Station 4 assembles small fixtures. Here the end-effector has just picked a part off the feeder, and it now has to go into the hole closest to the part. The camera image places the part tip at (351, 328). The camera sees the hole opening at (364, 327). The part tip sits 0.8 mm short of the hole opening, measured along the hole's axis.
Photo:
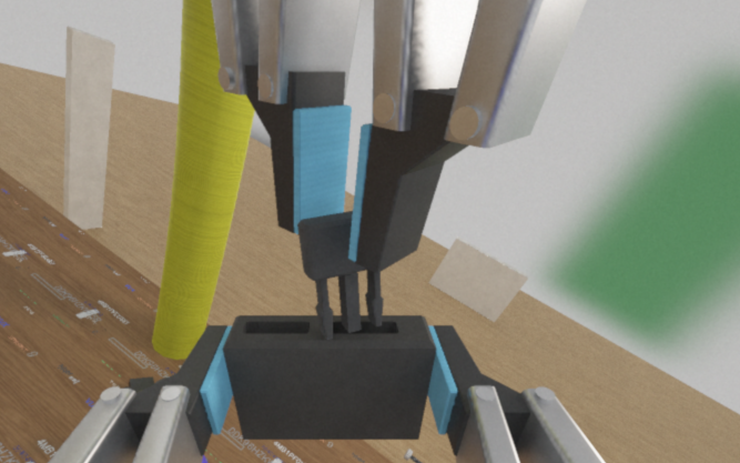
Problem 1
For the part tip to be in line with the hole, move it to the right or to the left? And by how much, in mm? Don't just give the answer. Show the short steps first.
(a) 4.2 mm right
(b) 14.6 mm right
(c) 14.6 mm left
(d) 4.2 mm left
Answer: Tip at (351, 328), hole at (364, 327)
Gap along the axis ≈ 0.8 mm
Pushed straight in, it lands at (351, 330)
Its miss has a component of 13.3 px to the left
Scale that way ≈ 3.2 px/mm
Offset = 13.3 / 3.2 = 4.2 mm
Answer: a
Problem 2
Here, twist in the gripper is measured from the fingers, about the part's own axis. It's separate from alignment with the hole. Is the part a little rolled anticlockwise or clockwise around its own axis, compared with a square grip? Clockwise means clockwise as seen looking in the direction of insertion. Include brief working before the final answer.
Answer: Across its tip, its midline runs from (323, 335) to (377, 321)
Square in the fingers, that would run from (331, 341) to (369, 315)
So it's rolled about 28° clockwise
Answer: Clockwise
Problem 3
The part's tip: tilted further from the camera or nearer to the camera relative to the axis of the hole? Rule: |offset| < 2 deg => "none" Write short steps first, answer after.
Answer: Tip at (351, 328)
30 mm back along its center line: (344, 233)
If it were straight, that would be at (353, 235)
The difference has a component of 2.8 px further from the camera
At about 1.39 px/mm, that's 2.8 / 1.39 = 2.0 mm
Its back end leans asin(2.0 / 30) = 4° that way, so its tip points nearer to the camera
Answer: Nearer
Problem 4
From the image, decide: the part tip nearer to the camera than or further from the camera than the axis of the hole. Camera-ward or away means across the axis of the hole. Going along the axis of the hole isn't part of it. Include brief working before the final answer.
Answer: Tip at (351, 328), hole at (364, 327)
Gap along the axis ≈ 0.8 mm
Pushed straight in, it lands at (351, 330)
Its miss has a component of 3.2 px nearer to the camera
Scale that way ≈ 1.88 px/mm
Offset = 3.2 / 1.88 = 1.7 mm
Answer: Nearer
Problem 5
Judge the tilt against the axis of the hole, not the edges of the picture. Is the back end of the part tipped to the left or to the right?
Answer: left
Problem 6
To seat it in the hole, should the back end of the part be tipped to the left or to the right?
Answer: right
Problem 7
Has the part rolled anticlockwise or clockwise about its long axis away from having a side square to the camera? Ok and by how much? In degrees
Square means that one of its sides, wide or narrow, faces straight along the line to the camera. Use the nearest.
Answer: Anticlockwise, 20 deg
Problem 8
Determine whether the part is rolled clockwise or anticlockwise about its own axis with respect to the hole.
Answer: Anticlockwise
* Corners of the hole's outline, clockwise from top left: (331, 321), (396, 321), (399, 333), (331, 333)
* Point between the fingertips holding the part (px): (345, 237)
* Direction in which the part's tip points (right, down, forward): [0.08, 0.87, 0.49]
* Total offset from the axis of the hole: 4.5 mm
